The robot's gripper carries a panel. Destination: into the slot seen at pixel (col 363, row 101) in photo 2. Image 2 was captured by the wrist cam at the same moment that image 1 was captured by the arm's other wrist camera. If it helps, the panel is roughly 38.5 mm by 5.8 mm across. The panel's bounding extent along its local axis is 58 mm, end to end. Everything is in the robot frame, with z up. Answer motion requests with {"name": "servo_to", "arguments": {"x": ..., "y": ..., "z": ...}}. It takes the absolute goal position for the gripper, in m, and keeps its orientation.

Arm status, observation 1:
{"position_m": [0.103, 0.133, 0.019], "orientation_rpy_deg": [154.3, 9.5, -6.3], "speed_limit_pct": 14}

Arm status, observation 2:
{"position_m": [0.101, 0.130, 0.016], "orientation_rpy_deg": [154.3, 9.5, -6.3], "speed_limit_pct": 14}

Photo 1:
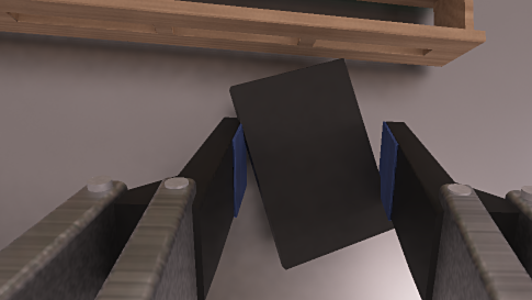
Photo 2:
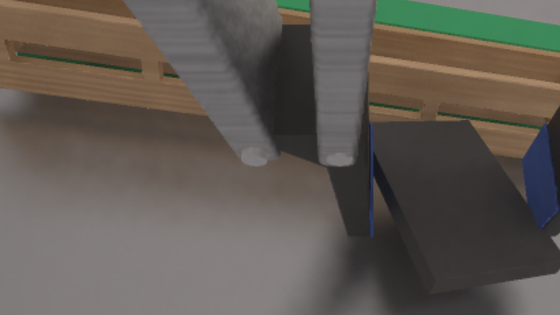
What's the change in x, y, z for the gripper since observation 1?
[-0.002, -0.003, -0.003]

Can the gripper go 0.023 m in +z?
{"name": "servo_to", "arguments": {"x": 0.101, "y": 0.130, "z": 0.039}}
